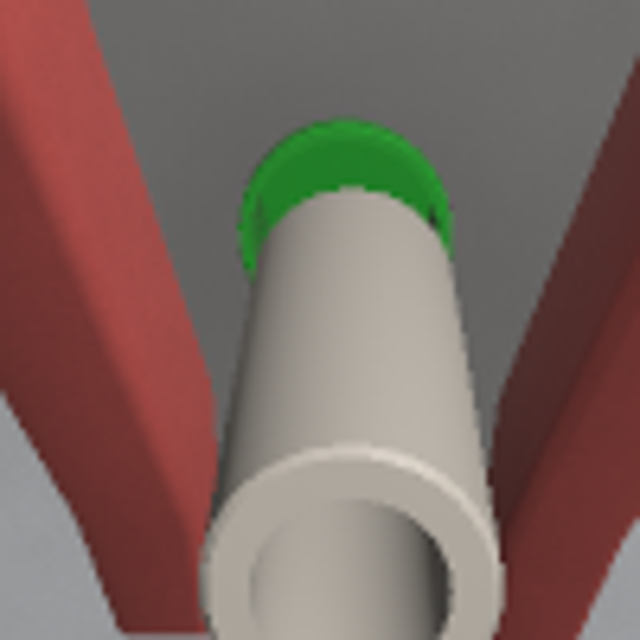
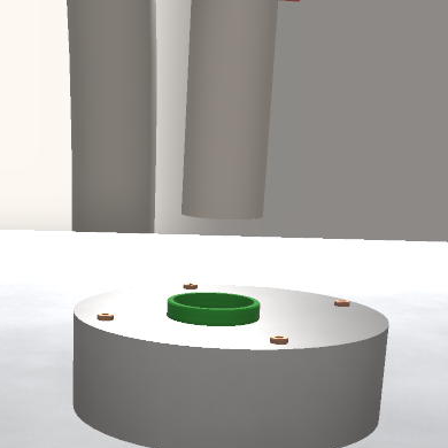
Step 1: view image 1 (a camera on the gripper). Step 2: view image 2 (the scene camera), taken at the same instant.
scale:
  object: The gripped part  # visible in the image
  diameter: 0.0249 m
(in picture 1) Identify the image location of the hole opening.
x=345, y=237
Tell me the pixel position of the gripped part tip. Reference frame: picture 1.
x=352, y=292
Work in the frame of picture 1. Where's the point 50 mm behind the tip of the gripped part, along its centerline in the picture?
x=352, y=429
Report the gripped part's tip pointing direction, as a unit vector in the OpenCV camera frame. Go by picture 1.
[-0.03, -0.50, 0.86]
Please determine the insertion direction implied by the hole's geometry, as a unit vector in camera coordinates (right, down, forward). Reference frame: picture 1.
[-0.02, -0.50, 0.86]
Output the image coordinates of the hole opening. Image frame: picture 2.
x=213, y=300
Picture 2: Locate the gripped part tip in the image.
x=221, y=215
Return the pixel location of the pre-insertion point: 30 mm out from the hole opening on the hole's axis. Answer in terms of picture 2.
x=218, y=203
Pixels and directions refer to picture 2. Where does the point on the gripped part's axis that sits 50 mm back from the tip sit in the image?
x=232, y=40
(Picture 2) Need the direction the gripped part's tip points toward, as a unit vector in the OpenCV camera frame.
[-0.03, 0.95, 0.30]
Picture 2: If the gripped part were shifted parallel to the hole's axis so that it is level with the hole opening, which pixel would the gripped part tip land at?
x=217, y=300
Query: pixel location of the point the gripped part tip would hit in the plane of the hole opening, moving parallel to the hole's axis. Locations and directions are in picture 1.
x=355, y=239
